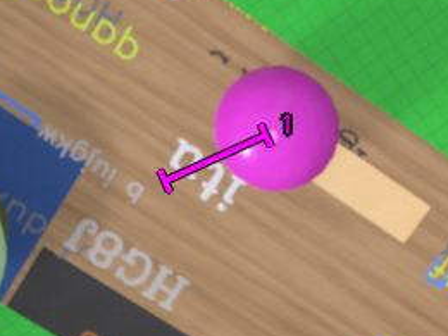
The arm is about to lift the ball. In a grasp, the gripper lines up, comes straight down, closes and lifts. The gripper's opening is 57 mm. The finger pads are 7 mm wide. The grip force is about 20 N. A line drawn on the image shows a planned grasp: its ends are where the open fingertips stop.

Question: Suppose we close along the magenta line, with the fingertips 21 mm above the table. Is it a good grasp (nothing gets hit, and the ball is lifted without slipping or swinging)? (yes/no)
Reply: no
